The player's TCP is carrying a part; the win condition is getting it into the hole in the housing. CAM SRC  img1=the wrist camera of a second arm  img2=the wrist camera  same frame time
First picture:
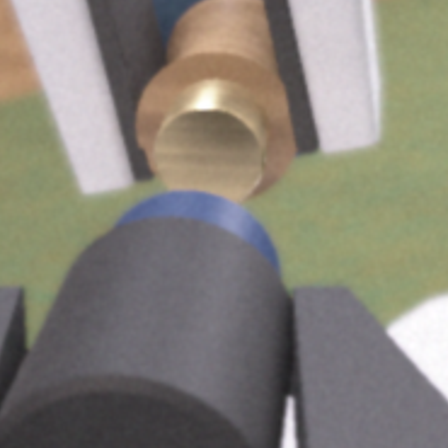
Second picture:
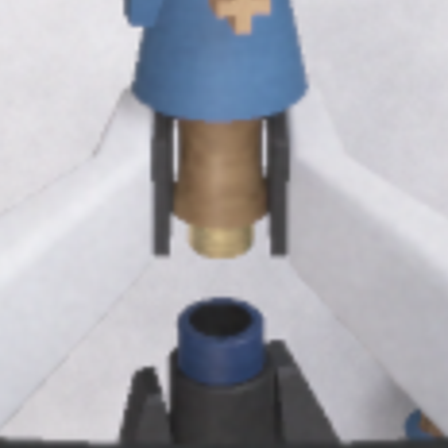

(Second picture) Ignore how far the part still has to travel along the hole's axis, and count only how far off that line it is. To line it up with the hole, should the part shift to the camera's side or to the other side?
the other side
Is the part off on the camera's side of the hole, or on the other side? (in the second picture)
the camera's side
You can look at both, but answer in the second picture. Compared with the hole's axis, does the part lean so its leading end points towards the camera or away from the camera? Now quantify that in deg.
0°
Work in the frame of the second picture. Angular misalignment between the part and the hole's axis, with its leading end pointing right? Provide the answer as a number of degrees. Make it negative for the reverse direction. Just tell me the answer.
0
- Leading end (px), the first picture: (208, 158)
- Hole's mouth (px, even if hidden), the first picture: (191, 270)
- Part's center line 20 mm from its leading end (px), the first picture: (233, 74)
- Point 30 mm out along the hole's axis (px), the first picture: (236, 116)
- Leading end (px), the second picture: (221, 243)
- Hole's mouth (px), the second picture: (220, 319)
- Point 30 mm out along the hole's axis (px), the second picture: (220, 132)
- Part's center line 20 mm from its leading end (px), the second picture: (220, 110)
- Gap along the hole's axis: 14 mm
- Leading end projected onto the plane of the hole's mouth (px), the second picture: (220, 329)
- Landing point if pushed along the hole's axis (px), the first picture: (183, 238)
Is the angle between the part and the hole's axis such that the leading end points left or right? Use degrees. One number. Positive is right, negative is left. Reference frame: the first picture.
0
